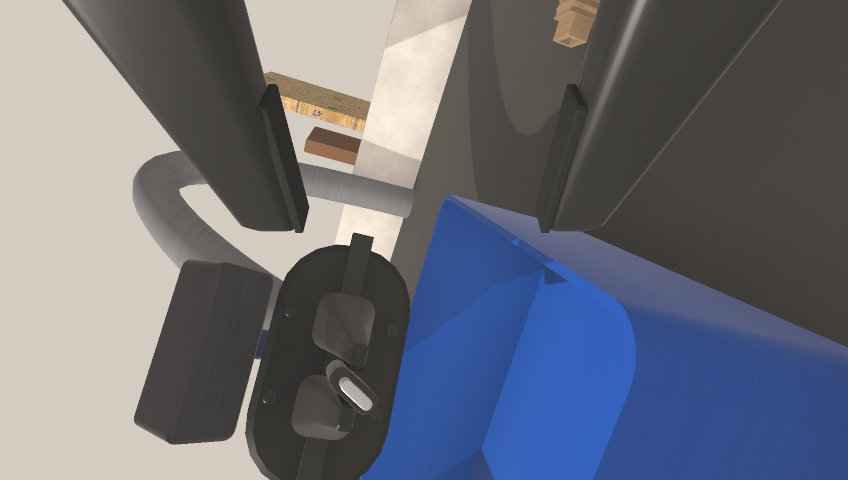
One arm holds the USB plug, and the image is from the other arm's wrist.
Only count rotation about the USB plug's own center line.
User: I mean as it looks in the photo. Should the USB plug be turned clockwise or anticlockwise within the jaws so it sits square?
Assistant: anticlockwise
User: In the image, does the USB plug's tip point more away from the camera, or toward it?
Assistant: toward
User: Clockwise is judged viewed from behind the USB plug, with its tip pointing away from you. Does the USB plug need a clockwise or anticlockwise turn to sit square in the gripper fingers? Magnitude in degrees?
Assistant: clockwise, 31 degrees
